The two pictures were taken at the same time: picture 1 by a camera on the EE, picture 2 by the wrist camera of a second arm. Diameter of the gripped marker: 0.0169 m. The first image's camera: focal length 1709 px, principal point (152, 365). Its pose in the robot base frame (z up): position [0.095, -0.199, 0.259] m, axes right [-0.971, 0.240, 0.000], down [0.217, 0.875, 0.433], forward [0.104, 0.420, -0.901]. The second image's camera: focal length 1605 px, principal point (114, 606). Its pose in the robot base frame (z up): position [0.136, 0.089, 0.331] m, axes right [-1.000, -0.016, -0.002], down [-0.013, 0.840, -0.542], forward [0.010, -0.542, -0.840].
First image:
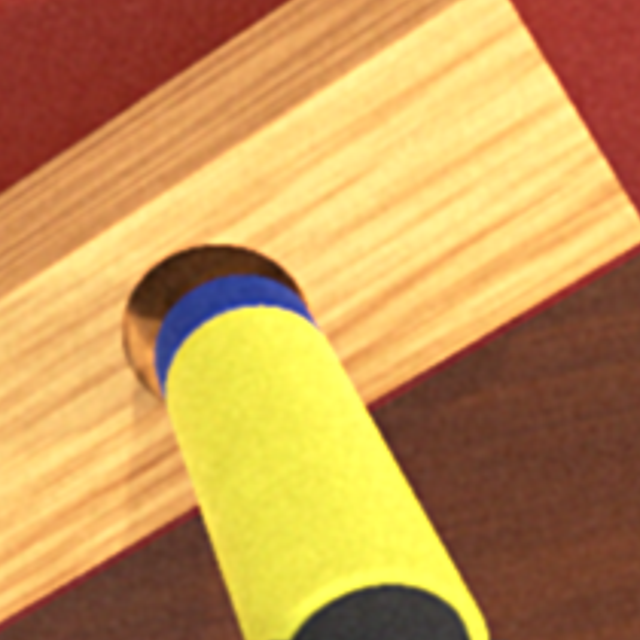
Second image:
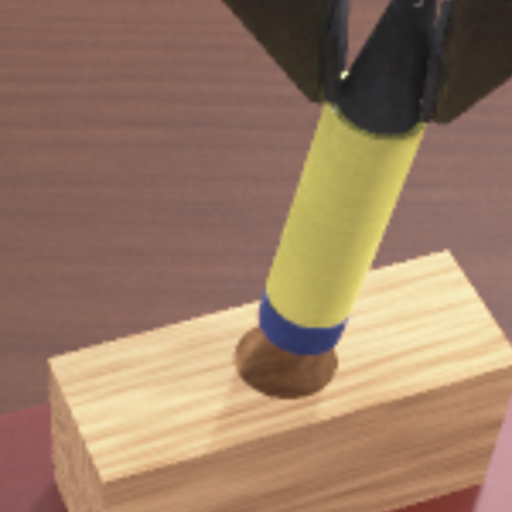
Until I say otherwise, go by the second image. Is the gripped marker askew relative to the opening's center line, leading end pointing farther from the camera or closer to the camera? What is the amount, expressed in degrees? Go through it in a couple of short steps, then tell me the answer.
If it were straight, the gripped marker would be seen about 43° from end-on
It's seen about 43° from end-on
Its tail end leans 43 - 43 = 0°
Answer: 0 degrees
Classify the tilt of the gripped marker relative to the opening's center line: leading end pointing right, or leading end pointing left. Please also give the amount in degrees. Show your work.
Leading end at (299, 324)
50 mm back along its center line: (370, 128)
If it were straight, that would be at (327, 117)
The difference has a component of 43.6 px right
At about 6.04 px/mm, that's 43.6 / 6.04 = 7.2 mm
Its tail end leans asin(7.2 / 50) = 8° that way, so its leading end points left
Answer: 8 degrees left
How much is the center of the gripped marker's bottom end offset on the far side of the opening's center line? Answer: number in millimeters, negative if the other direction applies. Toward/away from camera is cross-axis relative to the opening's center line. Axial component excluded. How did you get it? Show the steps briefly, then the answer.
The second image: leading end at (299, 324), opening at (285, 359)
The first image: leading end at (234, 348), opening at (216, 332)
Let g be the gap along the axis, d the offset away from the second image's camera, and s the offset to the right in the second image
s ≈ 1.7 mm
In the second image it looks 6.9 mm out along the axis: 0.67 g + 0.74 d = 6.9
In the first image it looks 1.8 mm out along the axis: 0.42 g - 0.91 d - 0.01 s = 1.8
Solving: g = 8.3 mm, d = 1.8 mm
Answer: 1.8
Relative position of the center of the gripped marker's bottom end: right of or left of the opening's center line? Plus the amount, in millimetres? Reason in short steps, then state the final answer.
Leading end at (299, 324), opening at (285, 359)
Gap along the axis ≈ 8.3 mm
Pushed straight in, it lands at (295, 353)
Its miss has a component of 8.8 px right
Scale that way ≈ 5.09 px/mm
Offset = 8.8 / 5.09 = 1.7 mm
Answer: 1.7 mm right
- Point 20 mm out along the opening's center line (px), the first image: (223, 418)
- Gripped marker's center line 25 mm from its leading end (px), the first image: (287, 466)
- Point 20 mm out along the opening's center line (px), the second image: (295, 287)
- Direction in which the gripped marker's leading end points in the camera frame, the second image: [-0.14, 0.50, 0.85]
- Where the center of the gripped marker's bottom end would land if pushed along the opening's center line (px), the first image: (231, 314)
